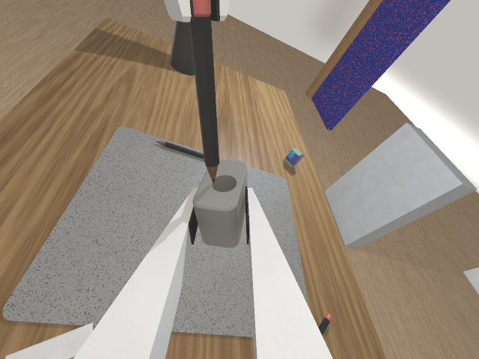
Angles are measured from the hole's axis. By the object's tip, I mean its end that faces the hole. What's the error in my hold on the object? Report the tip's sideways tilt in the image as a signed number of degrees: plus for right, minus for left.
-3°

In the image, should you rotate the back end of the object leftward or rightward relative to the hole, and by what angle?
Leftward, 3°

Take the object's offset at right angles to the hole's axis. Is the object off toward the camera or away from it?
away

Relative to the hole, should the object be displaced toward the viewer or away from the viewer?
Toward the viewer

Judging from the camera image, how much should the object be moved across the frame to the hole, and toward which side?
6.8 mm toward the right

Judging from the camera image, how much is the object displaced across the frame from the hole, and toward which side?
6.8 mm toward the left

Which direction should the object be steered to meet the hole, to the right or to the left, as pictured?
It should be steered to the right.
